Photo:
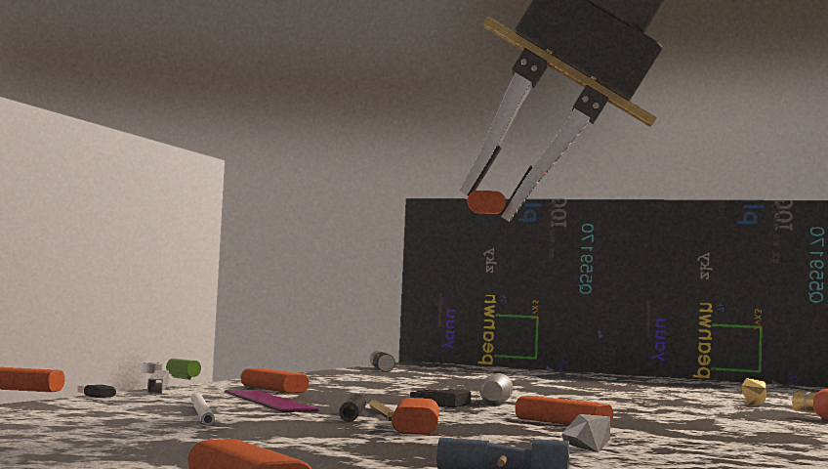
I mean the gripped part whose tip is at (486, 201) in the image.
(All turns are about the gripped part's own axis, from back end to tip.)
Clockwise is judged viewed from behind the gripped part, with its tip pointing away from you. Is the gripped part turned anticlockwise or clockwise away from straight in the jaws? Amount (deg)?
30° clockwise
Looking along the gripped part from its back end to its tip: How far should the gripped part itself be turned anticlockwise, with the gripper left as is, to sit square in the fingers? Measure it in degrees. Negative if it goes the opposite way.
30
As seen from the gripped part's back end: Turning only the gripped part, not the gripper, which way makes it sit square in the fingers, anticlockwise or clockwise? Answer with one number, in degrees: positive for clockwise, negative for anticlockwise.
-30
